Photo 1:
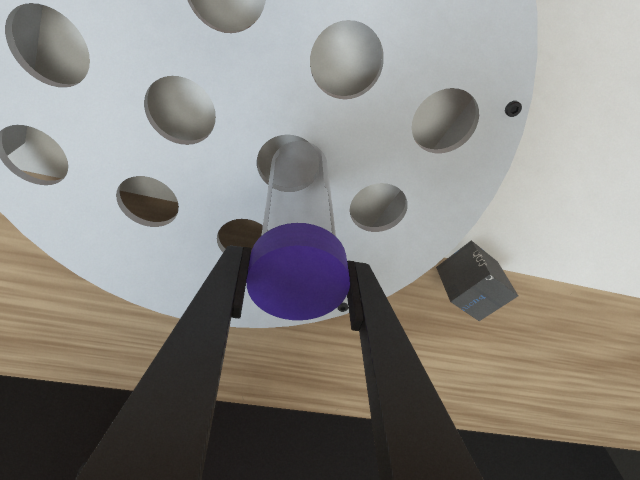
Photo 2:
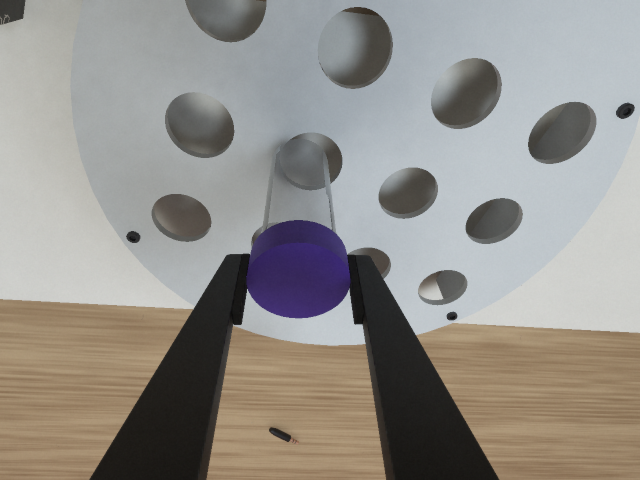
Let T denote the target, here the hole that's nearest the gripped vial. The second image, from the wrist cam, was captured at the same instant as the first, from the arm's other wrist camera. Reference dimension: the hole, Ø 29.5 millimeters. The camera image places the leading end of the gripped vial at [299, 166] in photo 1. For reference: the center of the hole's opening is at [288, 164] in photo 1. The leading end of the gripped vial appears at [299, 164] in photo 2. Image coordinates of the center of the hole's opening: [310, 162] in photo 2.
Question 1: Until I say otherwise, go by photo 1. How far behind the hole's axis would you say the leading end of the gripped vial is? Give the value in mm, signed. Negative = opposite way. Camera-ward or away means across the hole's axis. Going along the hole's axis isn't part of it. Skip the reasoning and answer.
0.1

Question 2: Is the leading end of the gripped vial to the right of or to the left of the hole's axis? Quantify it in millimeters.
Right, 5.2 mm
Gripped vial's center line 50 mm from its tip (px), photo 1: [298, 229]
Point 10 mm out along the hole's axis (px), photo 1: [287, 175]
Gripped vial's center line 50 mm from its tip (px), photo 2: [299, 227]
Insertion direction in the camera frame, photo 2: [-0.03, -0.61, 0.79]
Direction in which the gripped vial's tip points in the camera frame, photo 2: [-0.03, -0.61, 0.79]
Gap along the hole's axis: 1.1 mm
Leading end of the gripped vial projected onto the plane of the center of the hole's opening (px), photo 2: [299, 163]
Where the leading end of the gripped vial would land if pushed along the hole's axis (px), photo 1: [299, 165]
